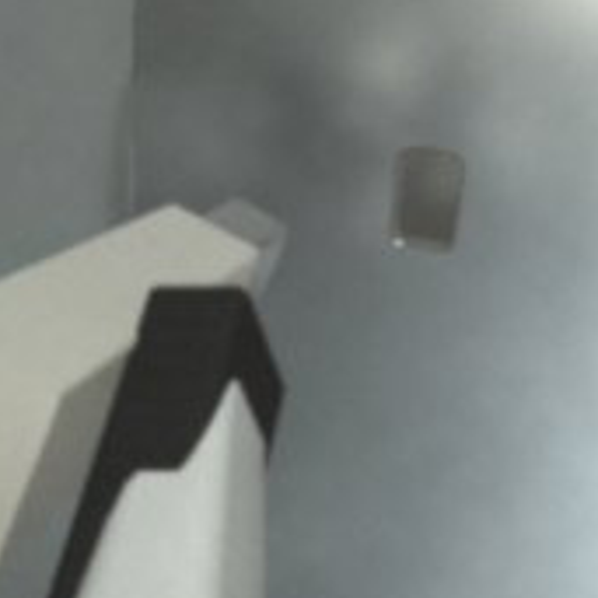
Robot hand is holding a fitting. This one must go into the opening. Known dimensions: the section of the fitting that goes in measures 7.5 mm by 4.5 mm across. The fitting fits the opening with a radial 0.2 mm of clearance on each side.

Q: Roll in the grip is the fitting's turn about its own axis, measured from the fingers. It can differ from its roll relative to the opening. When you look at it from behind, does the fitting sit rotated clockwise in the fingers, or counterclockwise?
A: clockwise
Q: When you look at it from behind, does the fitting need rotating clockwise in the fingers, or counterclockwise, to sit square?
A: counterclockwise
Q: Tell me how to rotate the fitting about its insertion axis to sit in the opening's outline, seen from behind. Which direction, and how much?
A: Counterclockwise, 19 degrees
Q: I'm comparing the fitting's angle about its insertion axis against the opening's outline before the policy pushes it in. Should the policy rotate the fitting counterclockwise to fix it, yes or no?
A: Yes.
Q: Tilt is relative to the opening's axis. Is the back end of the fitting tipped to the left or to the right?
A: left
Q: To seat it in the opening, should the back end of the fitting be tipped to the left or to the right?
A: right
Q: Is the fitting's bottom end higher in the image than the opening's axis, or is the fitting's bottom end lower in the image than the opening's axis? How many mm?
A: Lower, 0.1 mm
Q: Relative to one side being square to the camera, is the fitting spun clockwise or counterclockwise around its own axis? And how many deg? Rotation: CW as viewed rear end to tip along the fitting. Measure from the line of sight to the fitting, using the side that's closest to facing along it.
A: Counterclockwise, 28°
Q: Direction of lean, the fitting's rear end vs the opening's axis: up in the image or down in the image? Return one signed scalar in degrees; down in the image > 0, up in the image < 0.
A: -1
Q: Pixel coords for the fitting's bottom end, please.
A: [244, 255]
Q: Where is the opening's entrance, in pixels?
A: [426, 199]
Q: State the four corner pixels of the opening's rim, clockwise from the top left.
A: [400, 147], [462, 157], [451, 251], [391, 241]
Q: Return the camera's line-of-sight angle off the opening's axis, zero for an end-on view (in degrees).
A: 18°
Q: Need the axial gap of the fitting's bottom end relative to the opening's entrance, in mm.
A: 14.6 mm
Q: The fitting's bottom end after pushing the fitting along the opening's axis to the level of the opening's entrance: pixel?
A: [299, 201]
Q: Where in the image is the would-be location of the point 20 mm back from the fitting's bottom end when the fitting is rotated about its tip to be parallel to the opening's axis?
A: [136, 359]
